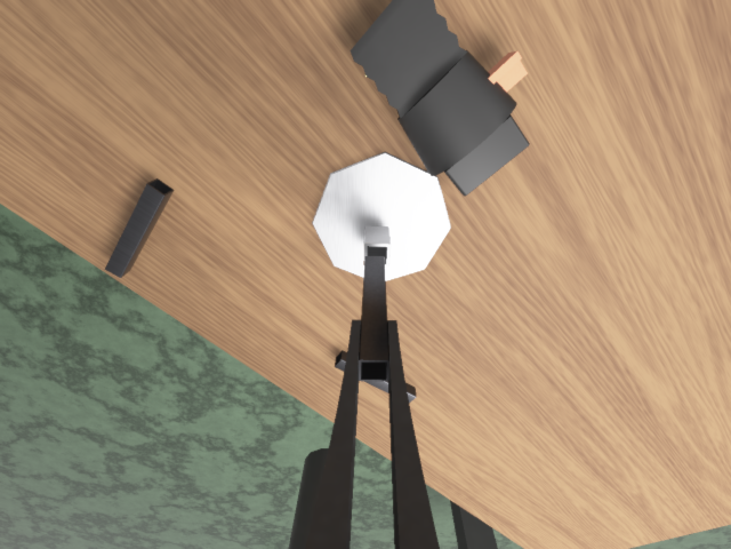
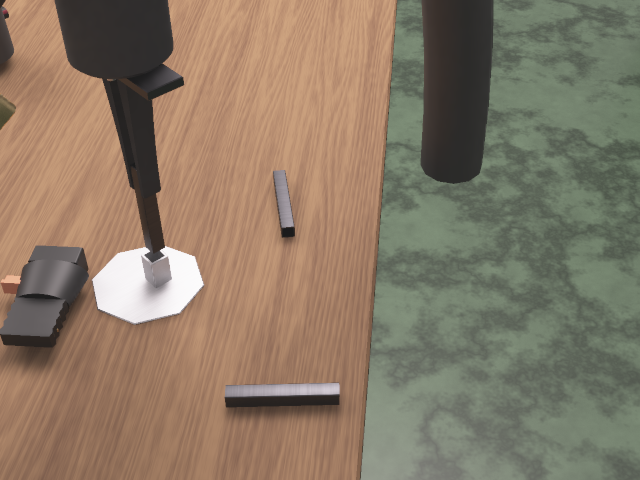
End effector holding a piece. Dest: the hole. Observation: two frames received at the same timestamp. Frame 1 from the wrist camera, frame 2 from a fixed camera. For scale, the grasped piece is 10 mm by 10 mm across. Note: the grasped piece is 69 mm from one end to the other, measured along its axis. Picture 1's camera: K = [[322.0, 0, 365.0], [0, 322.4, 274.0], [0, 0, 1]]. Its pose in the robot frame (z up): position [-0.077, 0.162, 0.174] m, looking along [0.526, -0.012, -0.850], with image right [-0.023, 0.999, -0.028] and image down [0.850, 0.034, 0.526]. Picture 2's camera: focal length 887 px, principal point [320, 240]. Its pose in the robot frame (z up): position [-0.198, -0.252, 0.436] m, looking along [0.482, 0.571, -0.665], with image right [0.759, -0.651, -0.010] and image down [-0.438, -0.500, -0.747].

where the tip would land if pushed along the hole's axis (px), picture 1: [374, 257]
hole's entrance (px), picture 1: [377, 255]
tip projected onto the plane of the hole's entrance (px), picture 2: [156, 255]
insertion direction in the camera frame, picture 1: [0.03, -0.53, 0.85]
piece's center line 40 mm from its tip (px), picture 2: [147, 201]
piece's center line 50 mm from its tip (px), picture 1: [374, 330]
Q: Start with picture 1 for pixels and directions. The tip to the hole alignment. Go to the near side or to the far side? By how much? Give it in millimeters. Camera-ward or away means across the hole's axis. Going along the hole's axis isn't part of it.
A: near side, 1 mm
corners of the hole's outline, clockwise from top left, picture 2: [143, 254], [156, 247], [165, 255], [152, 262]
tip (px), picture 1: [374, 264]
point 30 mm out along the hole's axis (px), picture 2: [148, 222]
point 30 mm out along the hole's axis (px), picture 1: [377, 287]
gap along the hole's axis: 8 mm
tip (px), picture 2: [155, 247]
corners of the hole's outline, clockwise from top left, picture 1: [367, 246], [387, 246], [386, 264], [366, 263]
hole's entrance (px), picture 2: [154, 255]
